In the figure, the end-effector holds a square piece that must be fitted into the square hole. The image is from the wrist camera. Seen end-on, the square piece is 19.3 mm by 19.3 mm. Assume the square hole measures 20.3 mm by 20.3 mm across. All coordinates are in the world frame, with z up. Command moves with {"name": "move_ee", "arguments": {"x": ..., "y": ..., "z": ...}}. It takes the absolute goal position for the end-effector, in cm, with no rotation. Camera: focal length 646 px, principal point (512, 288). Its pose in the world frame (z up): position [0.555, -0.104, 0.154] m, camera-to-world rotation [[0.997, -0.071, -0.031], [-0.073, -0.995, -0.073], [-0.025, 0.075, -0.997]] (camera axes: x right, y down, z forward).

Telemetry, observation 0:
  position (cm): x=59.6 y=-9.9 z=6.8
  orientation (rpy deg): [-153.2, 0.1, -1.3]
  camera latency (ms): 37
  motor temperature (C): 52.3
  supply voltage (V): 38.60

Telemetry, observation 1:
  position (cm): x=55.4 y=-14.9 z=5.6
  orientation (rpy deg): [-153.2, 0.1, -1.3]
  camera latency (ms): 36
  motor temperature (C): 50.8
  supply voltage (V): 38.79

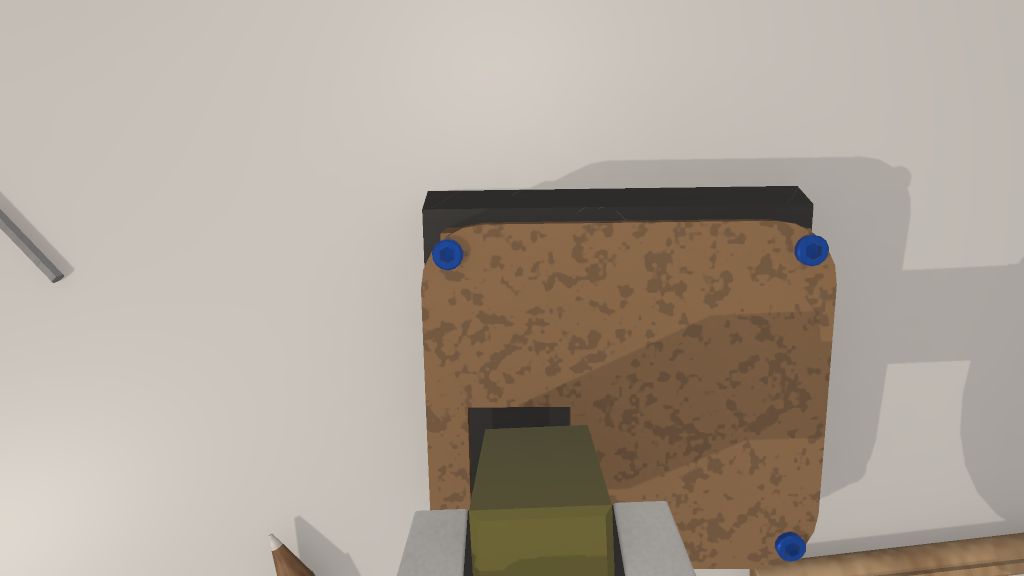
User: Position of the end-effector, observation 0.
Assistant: x=59.6 y=-9.9 z=6.8
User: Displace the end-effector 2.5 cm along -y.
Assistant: {"name": "move_ee", "arguments": {"x": 55.4, "y": -17.4, "z": 5.6}}
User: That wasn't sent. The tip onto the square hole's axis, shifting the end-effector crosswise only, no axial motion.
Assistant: {"name": "move_ee", "arguments": {"x": 55.0, "y": -14.8, "z": 5.6}}
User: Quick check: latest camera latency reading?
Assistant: 36 ms
